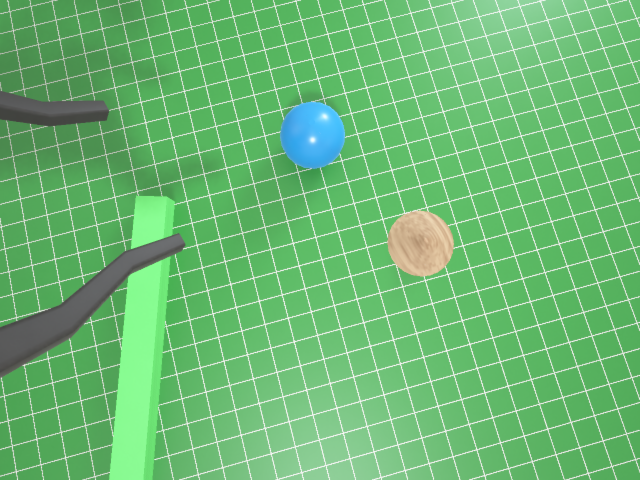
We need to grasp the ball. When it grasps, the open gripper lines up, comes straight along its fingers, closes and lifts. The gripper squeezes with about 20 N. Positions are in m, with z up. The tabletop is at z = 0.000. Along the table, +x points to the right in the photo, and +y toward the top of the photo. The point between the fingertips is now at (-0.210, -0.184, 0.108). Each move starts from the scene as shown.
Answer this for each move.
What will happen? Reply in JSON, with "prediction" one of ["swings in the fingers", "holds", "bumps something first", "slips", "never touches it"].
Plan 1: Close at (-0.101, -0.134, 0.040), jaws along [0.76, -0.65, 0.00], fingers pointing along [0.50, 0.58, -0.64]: {"prediction": "bumps something first"}
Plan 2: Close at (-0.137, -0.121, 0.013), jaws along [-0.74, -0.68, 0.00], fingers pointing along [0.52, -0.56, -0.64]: {"prediction": "slips"}
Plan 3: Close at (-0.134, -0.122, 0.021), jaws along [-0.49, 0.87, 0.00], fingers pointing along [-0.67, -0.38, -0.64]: {"prediction": "holds"}
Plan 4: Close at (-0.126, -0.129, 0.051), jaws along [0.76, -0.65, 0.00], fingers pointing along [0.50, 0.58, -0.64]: {"prediction": "never touches it"}
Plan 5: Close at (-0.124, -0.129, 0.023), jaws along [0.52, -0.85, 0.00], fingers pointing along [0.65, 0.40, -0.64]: {"prediction": "holds"}
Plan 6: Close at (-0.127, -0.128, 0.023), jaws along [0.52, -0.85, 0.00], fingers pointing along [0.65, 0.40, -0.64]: {"prediction": "holds"}
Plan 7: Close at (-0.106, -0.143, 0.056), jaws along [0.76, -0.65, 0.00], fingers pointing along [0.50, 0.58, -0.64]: {"prediction": "never touches it"}
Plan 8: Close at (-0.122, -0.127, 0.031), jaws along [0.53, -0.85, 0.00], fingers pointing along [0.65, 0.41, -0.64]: {"prediction": "holds"}
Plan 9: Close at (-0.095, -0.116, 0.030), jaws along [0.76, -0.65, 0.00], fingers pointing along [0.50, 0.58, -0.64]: {"prediction": "slips"}
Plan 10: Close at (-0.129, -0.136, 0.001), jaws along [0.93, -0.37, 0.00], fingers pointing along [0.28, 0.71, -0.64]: {"prediction": "bumps something first"}
